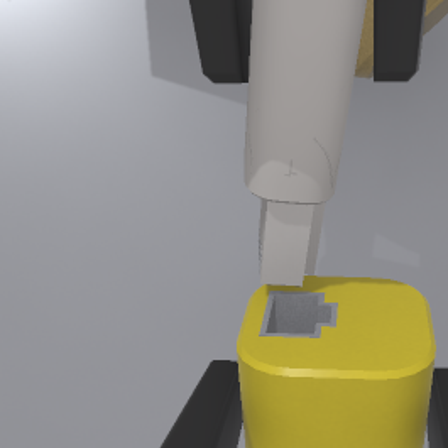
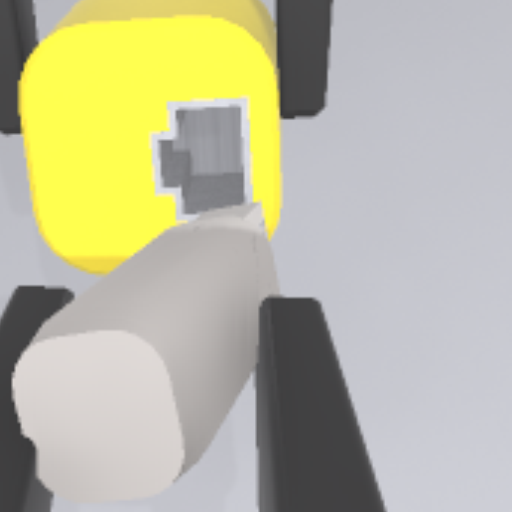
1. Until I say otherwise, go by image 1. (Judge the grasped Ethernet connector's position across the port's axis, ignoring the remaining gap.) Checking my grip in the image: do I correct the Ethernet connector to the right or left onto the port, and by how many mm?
Right, 2 mm
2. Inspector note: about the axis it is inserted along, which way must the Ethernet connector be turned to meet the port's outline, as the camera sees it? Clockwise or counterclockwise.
clockwise
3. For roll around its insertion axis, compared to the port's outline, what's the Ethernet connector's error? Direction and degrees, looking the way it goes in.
Counterclockwise 9°
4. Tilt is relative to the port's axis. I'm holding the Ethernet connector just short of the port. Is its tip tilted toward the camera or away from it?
Away from the camera.
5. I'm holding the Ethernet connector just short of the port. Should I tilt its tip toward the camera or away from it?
Toward the camera.
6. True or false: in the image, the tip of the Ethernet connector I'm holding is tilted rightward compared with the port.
False
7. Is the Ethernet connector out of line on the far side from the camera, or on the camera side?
On the far side from the camera, 11 mm.
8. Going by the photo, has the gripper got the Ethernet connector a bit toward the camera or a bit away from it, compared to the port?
A bit away from the camera, 11 mm.
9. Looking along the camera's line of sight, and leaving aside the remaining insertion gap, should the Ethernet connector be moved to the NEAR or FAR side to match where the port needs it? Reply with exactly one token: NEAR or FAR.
NEAR
